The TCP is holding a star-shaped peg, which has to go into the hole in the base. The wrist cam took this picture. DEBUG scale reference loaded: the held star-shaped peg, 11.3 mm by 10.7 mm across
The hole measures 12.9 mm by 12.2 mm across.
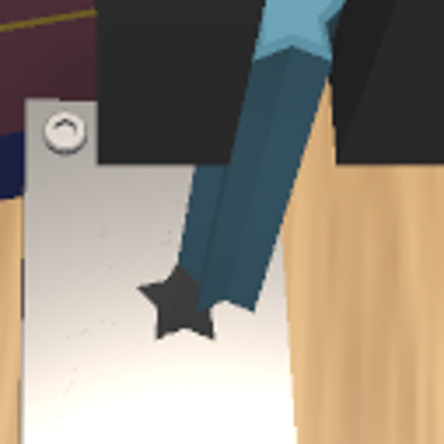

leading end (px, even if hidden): (223, 277)
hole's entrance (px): (183, 301)
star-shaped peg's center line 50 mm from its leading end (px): (269, 92)
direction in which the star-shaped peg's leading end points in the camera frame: [0.00, 0.48, 0.88]
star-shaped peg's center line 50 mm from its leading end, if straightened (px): (269, 95)
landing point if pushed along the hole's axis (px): (212, 319)

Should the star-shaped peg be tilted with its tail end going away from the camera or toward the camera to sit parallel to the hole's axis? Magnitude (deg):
0°

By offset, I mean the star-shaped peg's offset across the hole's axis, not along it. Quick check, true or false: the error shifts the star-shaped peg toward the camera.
True

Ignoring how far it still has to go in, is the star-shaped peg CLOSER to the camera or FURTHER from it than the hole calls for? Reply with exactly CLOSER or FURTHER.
CLOSER
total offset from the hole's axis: 4.5 mm
